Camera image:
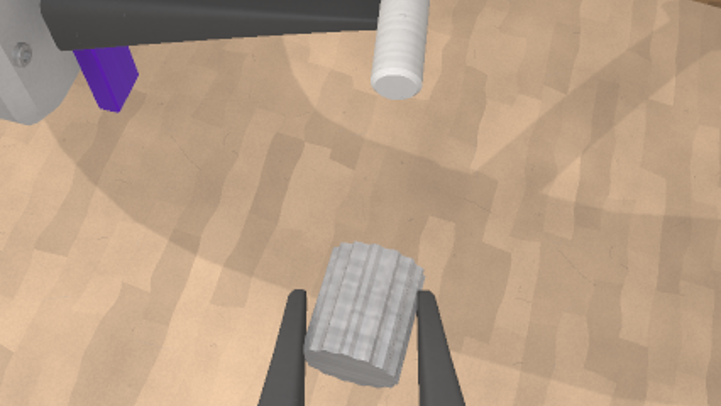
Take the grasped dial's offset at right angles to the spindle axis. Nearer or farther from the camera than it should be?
farther
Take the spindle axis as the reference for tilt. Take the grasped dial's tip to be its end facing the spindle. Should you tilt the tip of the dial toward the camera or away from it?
away
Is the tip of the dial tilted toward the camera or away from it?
toward
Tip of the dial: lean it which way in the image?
Left
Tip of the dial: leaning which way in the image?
Right
